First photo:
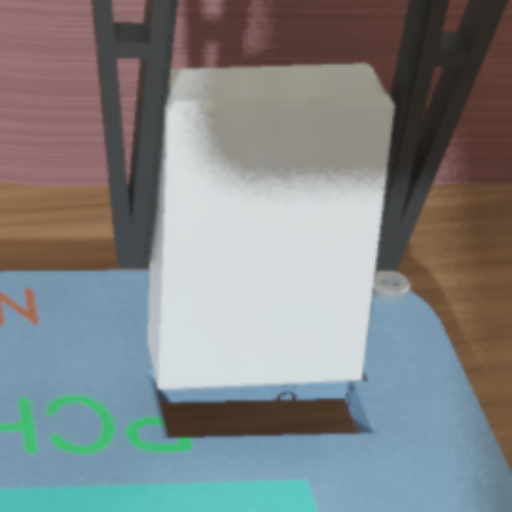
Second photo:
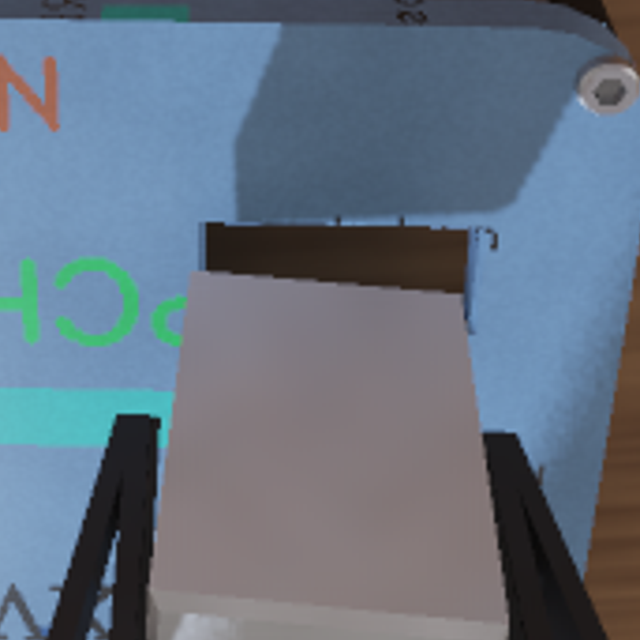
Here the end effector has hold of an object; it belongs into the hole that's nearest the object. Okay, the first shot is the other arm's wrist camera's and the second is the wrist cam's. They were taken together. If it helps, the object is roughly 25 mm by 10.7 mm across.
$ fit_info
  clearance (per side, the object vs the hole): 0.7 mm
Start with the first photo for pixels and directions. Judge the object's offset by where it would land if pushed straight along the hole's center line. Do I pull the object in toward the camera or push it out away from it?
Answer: Push it out away from the camera, 0.8 mm.
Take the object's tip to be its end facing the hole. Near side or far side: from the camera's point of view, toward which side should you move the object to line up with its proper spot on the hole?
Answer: Far side
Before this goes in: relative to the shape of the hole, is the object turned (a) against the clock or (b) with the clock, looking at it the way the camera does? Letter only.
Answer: b
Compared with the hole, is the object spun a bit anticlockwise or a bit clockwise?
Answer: clockwise
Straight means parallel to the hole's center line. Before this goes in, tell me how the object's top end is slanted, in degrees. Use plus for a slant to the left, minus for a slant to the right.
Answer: +5°
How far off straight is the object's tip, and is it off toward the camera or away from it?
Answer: 5°, toward the camera
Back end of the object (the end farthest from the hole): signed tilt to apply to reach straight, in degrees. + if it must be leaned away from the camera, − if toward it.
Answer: -5°
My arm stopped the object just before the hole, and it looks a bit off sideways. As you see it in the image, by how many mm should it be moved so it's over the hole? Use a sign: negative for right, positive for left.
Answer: -2.1 mm
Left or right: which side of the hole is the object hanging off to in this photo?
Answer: left
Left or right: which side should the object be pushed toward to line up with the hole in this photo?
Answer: right
